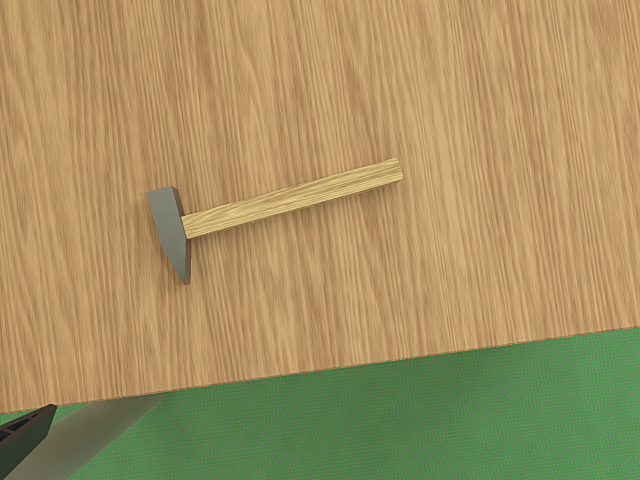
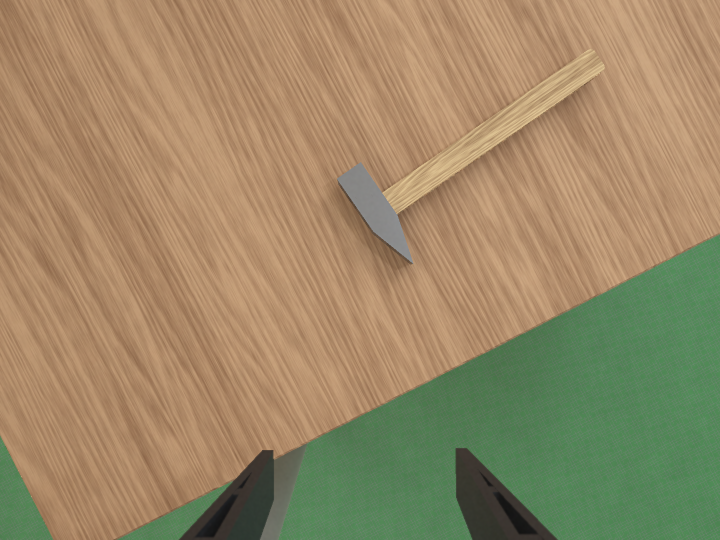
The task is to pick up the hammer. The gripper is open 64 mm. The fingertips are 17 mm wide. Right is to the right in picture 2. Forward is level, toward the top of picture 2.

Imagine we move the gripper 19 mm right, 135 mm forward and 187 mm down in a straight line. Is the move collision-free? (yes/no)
no
